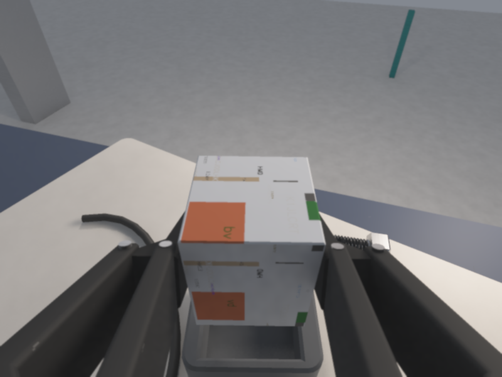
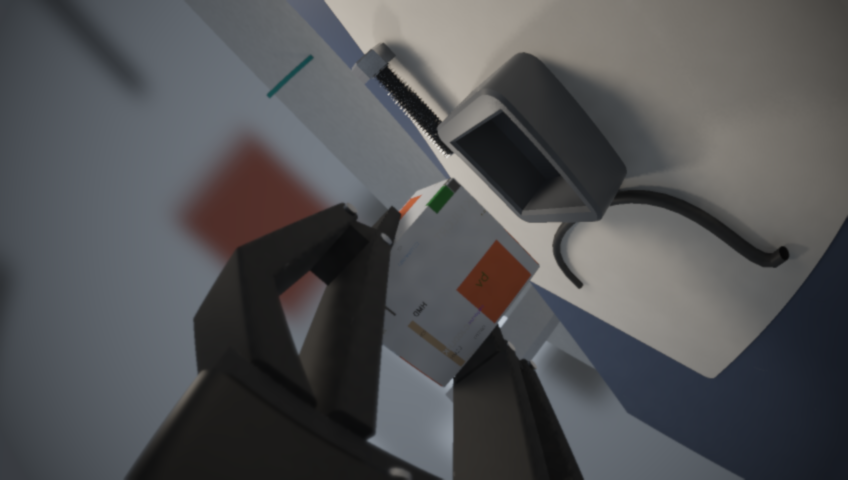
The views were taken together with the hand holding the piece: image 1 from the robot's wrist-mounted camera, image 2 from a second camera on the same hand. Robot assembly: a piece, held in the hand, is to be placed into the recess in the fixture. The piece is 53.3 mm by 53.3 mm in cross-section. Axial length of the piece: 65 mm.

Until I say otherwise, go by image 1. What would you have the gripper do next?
It's lined up and straight, so push it straight in.
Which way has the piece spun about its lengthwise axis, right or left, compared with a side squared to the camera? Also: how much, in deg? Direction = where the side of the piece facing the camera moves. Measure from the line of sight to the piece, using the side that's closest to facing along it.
0 degrees
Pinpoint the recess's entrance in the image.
(250, 308)
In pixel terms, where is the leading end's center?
(250, 278)
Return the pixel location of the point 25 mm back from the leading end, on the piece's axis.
(251, 251)
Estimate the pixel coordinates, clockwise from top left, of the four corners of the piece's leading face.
(209, 241), (293, 242), (302, 325), (197, 324)
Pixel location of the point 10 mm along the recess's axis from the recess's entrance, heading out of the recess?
(251, 300)
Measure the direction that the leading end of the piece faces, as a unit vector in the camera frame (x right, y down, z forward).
[-0.01, 0.75, 0.66]
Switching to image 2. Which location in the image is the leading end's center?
(473, 223)
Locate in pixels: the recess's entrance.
(513, 172)
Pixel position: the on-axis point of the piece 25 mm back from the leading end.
(439, 264)
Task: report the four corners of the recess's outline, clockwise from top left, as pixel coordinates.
(452, 144), (501, 113), (585, 209), (520, 213)
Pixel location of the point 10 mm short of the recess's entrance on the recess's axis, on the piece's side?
(502, 186)
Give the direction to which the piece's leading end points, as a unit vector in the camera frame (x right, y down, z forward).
[0.64, -0.75, 0.18]
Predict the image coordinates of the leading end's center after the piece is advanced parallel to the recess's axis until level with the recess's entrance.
(514, 172)
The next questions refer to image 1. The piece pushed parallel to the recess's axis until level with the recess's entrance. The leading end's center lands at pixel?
(250, 308)
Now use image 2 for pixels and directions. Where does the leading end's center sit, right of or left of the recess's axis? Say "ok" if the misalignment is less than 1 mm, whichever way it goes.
ok
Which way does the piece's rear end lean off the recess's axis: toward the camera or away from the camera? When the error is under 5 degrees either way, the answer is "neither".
neither
